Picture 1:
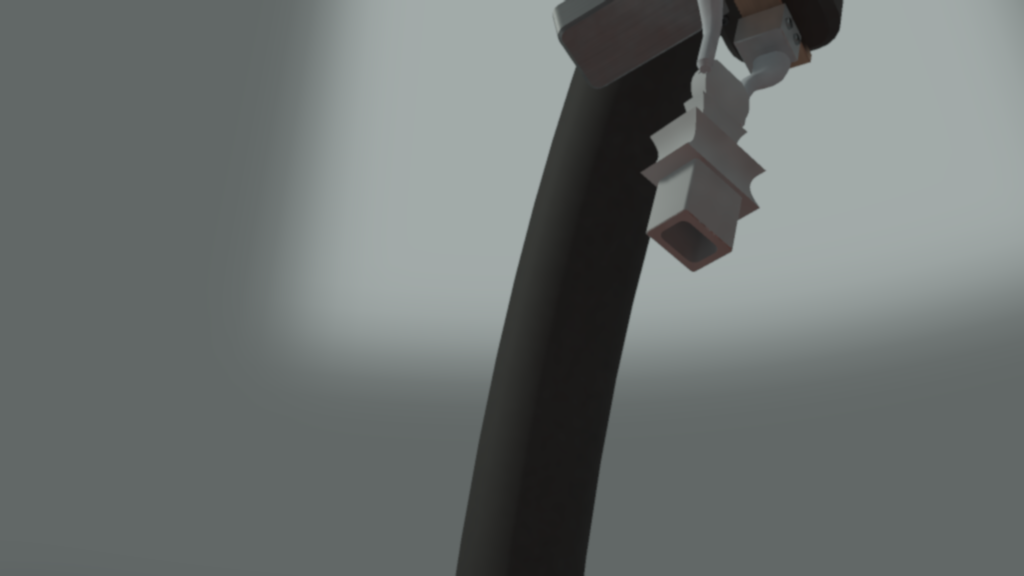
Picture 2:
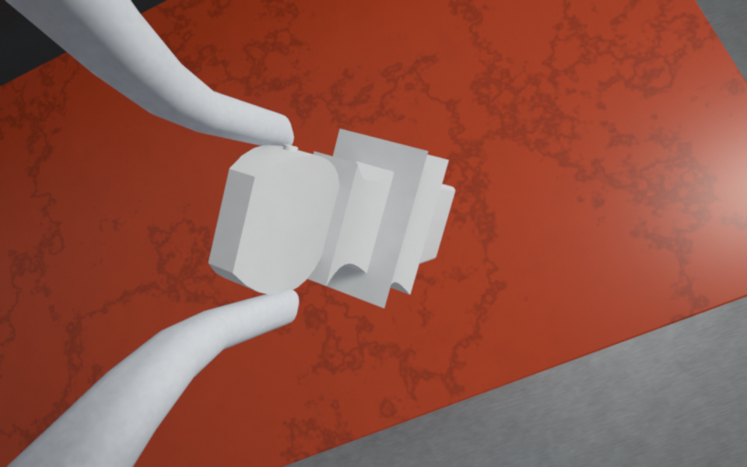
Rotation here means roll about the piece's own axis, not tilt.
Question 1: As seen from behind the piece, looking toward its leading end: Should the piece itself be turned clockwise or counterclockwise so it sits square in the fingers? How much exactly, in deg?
Counterclockwise, 18°
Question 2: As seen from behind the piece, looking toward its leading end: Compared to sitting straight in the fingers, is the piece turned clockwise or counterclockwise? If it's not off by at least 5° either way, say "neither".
Clockwise
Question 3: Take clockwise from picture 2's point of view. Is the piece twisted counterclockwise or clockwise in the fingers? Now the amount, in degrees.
Clockwise, 18°
